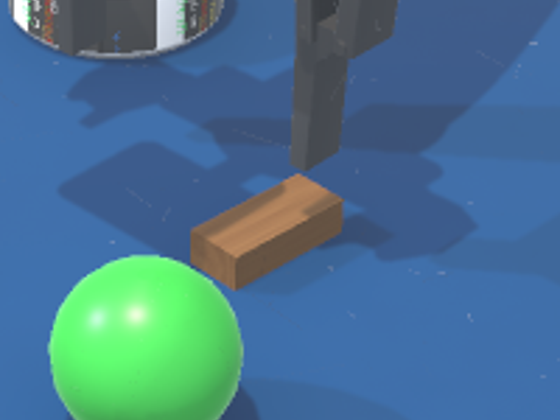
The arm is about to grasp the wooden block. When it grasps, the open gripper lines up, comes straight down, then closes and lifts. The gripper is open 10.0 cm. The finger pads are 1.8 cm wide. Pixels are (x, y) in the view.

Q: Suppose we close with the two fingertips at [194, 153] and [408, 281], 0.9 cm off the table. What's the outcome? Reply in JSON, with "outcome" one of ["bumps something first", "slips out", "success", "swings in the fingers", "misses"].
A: {"outcome": "success"}
